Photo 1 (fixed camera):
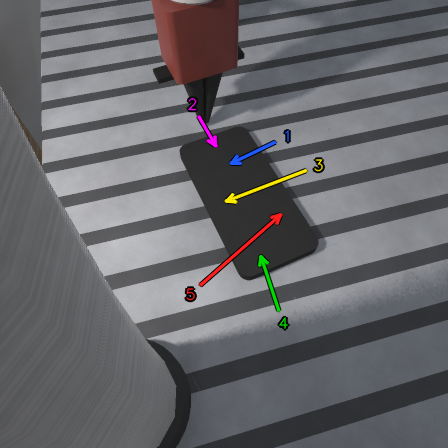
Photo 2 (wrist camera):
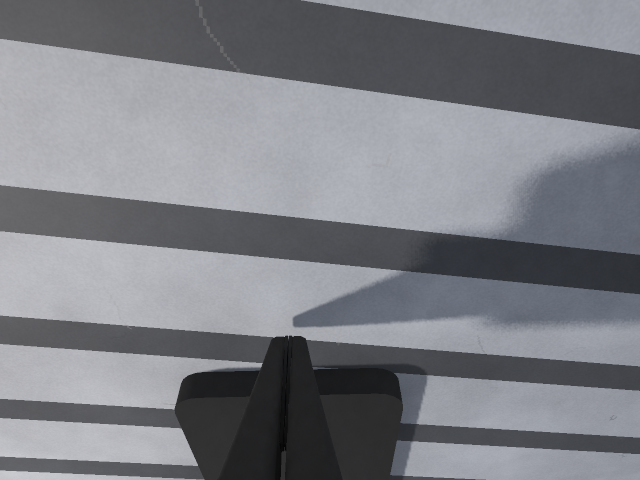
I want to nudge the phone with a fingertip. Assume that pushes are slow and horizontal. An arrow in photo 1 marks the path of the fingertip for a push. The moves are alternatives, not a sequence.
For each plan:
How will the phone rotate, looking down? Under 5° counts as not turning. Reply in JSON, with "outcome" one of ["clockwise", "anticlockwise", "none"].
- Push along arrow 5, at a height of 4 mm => {"outcome": "anticlockwise"}
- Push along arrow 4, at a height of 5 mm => {"outcome": "none"}
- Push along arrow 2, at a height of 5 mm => {"outcome": "none"}
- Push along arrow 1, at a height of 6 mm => {"outcome": "anticlockwise"}
